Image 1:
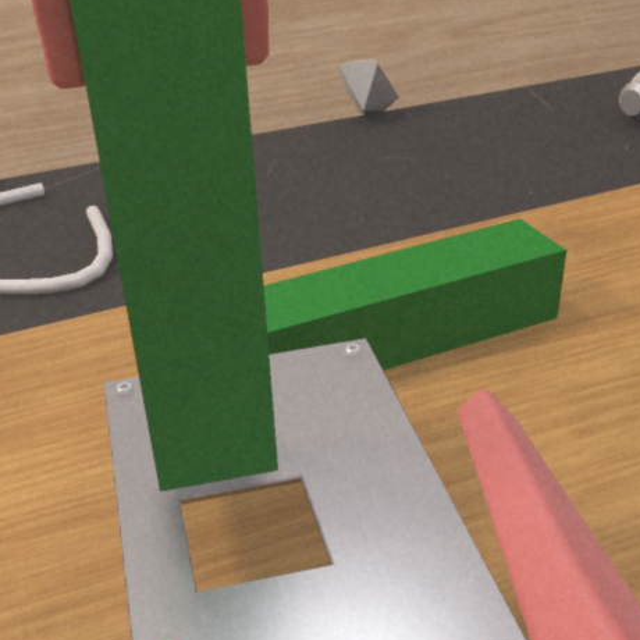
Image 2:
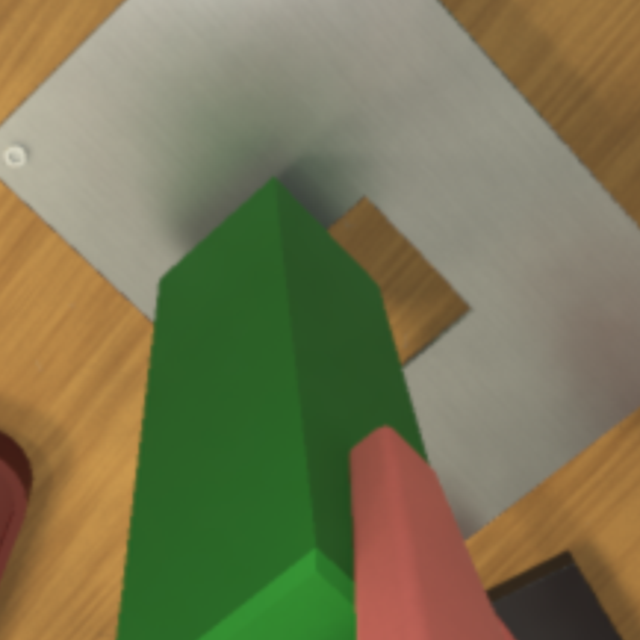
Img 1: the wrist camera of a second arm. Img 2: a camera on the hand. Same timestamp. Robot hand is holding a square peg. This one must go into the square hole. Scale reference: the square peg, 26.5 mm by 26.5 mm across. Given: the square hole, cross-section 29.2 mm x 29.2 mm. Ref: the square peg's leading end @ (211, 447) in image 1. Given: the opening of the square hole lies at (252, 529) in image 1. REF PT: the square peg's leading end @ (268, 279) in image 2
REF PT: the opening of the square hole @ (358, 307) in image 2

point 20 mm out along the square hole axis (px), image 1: (245, 461)
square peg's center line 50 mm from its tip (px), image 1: (185, 255)
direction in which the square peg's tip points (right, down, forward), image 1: [0.06, 0.80, 0.60]
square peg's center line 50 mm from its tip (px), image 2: (279, 411)
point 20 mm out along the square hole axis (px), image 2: (368, 353)
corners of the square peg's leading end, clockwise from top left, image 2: (169, 276), (273, 183), (368, 281), (264, 369)
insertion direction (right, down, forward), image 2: [0.00, -0.40, 0.91]
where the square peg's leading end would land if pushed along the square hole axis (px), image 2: (267, 257)
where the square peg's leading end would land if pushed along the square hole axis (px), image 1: (216, 481)
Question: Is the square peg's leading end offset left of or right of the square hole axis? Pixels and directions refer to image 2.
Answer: left
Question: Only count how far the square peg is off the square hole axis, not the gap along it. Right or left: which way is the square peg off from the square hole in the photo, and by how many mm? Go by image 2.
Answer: Left, 15 mm
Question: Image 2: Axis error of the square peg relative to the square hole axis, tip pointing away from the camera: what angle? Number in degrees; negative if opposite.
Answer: 0.0
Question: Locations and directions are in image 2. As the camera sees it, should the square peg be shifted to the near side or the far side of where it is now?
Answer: the far side
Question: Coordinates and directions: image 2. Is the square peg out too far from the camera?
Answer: No
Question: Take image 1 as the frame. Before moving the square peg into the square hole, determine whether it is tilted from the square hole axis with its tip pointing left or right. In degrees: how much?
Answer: 0.0°
